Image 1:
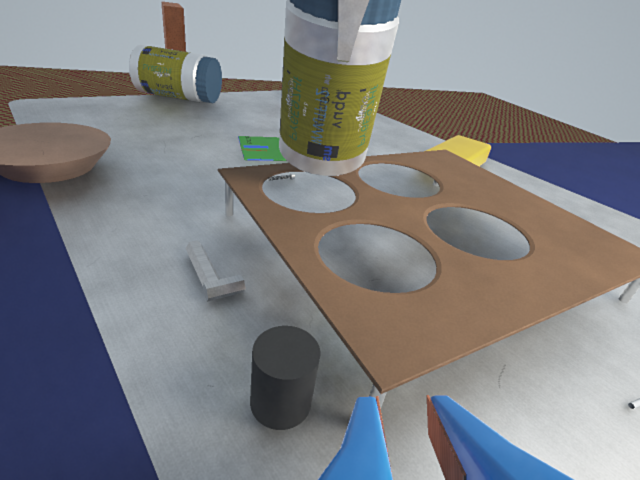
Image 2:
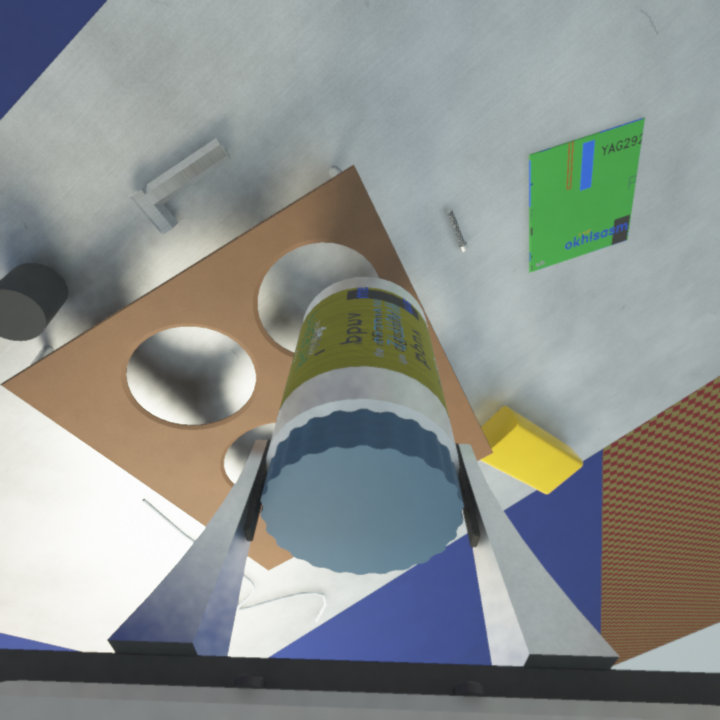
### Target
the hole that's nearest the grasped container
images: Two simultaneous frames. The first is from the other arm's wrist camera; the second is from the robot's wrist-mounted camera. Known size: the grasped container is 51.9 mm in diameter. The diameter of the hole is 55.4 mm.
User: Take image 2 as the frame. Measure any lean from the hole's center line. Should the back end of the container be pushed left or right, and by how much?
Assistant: Right, 13°
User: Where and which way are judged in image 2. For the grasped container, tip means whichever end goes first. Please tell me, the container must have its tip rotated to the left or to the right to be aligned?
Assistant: To the left.
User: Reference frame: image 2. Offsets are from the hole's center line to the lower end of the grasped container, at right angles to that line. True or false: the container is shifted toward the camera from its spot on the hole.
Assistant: False
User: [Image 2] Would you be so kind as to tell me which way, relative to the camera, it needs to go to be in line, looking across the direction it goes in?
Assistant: Toward the camera
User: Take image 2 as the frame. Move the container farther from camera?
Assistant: No
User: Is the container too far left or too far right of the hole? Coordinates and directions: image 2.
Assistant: right
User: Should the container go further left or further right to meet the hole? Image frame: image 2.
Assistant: left
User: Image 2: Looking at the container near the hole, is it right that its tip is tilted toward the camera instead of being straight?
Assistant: No
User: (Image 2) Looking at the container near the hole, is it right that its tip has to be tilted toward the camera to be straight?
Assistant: Yes
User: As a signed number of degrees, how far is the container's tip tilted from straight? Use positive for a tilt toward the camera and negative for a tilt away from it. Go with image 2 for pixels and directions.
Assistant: -5°
